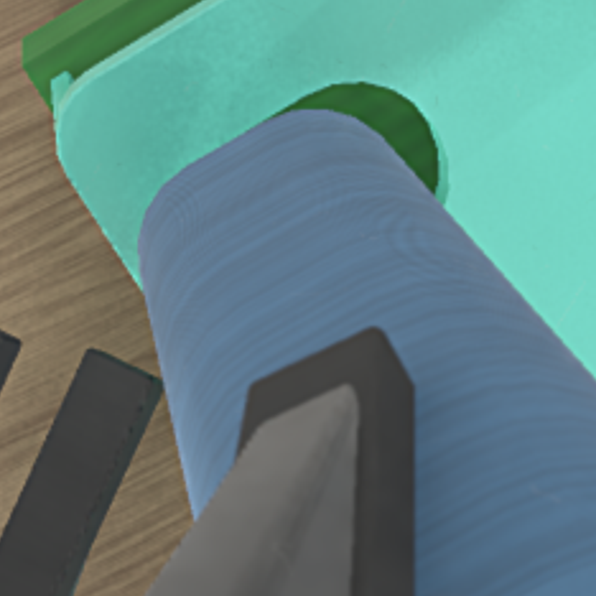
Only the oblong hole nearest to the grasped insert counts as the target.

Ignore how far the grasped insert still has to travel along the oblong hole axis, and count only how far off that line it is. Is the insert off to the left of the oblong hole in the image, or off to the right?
It's off to the left.
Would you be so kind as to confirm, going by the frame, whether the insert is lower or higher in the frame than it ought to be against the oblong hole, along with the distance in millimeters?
Higher, 1 mm
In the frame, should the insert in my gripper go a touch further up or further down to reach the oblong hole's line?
down
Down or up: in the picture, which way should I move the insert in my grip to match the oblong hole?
down
